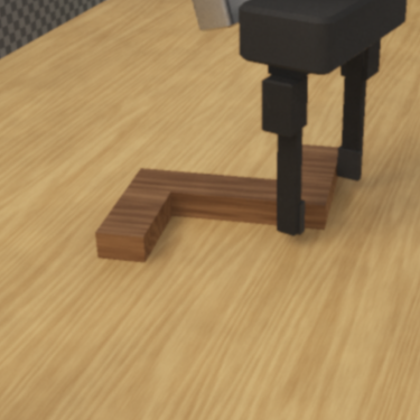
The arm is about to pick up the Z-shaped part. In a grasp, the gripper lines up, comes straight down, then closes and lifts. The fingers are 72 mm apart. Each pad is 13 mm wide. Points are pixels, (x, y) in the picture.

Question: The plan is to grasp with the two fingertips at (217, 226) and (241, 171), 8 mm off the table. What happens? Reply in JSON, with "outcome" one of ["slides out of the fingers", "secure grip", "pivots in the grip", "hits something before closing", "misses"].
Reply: {"outcome": "secure grip"}
